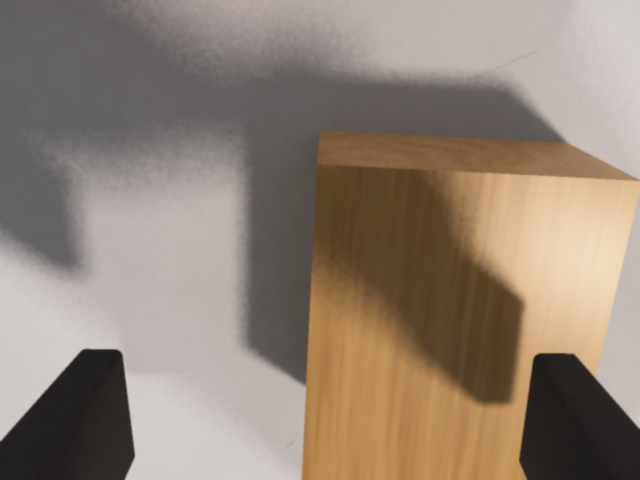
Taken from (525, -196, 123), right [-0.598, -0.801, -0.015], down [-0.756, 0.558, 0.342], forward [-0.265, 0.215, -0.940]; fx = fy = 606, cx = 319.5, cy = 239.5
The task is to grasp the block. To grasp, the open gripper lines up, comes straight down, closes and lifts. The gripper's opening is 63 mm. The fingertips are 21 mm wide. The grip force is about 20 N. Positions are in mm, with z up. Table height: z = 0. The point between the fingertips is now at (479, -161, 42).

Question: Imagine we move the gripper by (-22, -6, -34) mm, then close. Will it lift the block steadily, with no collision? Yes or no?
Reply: Yes

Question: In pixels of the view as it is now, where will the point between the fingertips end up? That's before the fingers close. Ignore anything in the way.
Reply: (408, 371)

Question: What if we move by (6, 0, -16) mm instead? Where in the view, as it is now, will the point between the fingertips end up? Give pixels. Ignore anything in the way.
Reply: (309, 336)

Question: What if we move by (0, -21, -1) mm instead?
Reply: (438, 336)

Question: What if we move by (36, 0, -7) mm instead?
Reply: (188, 221)
